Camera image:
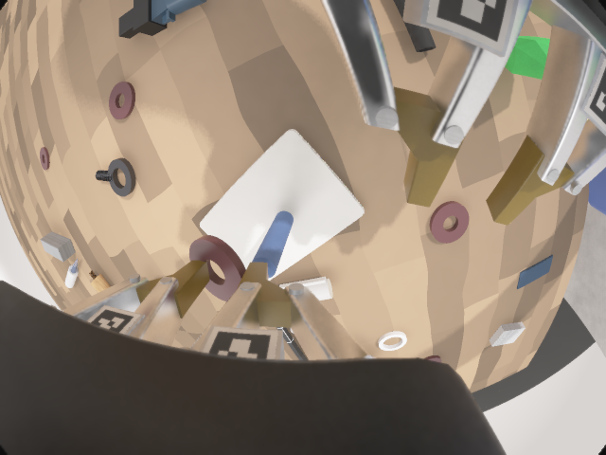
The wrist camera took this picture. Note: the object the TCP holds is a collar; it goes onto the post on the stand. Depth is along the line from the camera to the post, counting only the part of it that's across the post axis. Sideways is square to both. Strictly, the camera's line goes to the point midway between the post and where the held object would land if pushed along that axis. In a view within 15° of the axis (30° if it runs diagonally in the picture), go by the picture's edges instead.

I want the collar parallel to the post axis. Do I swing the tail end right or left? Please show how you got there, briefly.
Leading end at (220, 267)
10 mm back along its center line: (204, 279)
If it were straight, that would be at (210, 281)
The difference has a component of 6.8 px left
At about 2.44 px/mm, that's 6.8 / 2.44 = 2.8 mm
Its tail end leans asin(2.8 / 10) = 16° that way, so its leading end points right
So: Right
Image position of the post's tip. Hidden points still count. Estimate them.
(262, 270)
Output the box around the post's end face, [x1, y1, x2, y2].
[253, 263, 270, 277]
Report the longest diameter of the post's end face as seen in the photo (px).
18 px
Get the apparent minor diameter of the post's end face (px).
13 px
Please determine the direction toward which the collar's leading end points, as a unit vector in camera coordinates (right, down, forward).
[0.42, -0.40, 0.82]
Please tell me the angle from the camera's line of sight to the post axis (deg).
41°
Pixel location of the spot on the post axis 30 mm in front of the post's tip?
(241, 320)
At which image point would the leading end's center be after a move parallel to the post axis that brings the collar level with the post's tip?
(227, 257)
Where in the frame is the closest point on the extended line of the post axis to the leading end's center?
(257, 281)
